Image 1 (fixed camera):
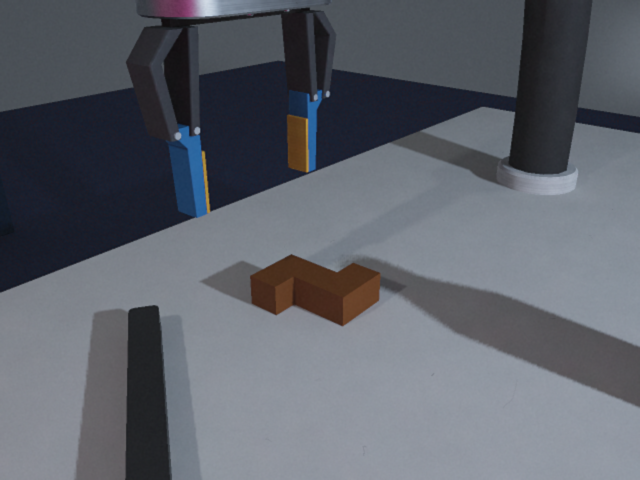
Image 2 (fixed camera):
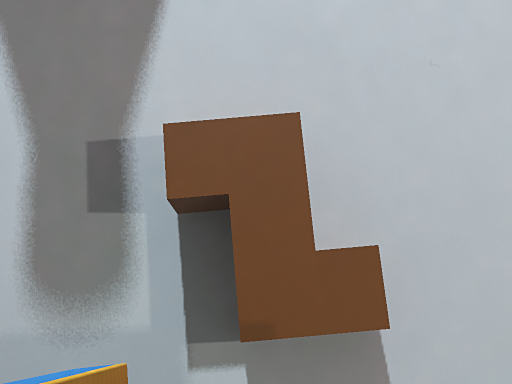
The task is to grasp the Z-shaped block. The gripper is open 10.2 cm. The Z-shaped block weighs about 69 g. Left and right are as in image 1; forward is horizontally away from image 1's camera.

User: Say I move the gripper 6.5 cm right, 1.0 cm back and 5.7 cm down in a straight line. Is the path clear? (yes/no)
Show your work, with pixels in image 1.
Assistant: Path of the gripper's tip: [252, 188] to [339, 262]
Height above the table: 8.9 cm to 3.2 cm
Nothing is in the way.
Answer: yes
